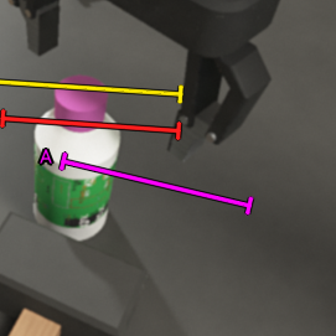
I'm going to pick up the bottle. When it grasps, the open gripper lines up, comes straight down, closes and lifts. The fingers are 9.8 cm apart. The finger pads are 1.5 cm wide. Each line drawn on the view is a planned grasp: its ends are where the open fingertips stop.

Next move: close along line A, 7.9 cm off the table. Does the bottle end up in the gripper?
No
